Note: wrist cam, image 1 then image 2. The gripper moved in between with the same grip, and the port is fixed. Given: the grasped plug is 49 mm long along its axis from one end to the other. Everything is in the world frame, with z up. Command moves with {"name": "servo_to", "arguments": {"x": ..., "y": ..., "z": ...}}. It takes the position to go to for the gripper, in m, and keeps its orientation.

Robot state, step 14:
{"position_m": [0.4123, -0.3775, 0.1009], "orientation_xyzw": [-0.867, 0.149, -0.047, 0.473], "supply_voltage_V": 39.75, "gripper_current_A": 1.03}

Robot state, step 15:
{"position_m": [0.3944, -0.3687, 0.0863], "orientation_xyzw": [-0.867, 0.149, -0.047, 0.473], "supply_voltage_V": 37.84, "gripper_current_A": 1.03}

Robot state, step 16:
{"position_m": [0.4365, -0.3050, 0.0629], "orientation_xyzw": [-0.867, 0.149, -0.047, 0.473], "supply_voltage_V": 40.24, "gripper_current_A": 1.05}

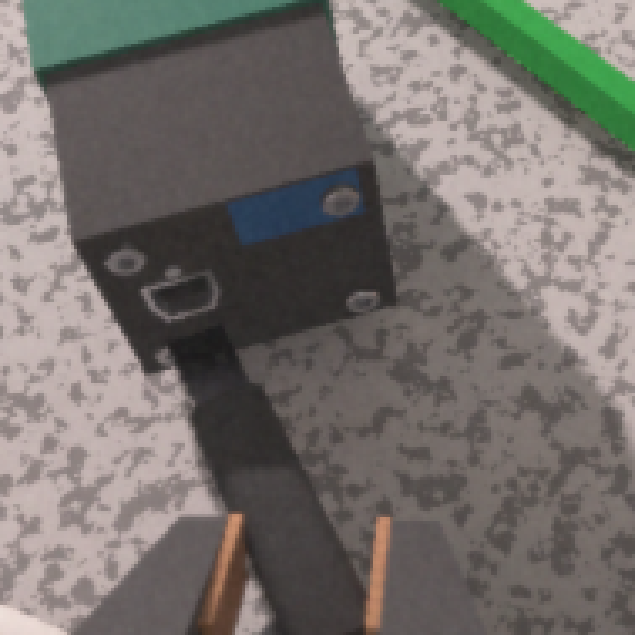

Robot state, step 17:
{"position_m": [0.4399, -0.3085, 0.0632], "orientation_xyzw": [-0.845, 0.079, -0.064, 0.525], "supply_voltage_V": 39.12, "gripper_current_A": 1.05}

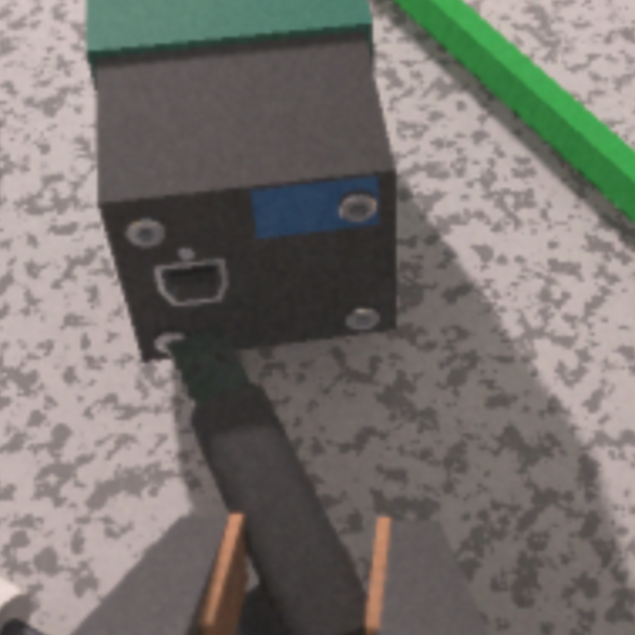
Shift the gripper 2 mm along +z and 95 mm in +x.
{"name": "servo_to", "arguments": {"x": 0.5349, "y": -0.3085, "z": 0.0652}}

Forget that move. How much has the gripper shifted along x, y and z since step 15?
[0.0455, 0.0602, -0.0231]
